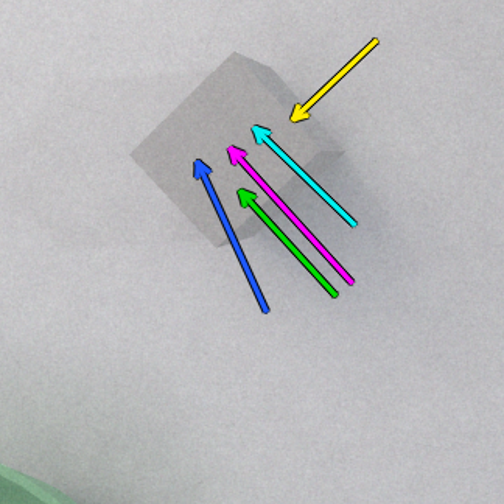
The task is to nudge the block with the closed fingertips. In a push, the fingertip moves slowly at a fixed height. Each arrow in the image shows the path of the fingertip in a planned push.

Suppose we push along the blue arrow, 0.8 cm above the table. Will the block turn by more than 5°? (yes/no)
yes
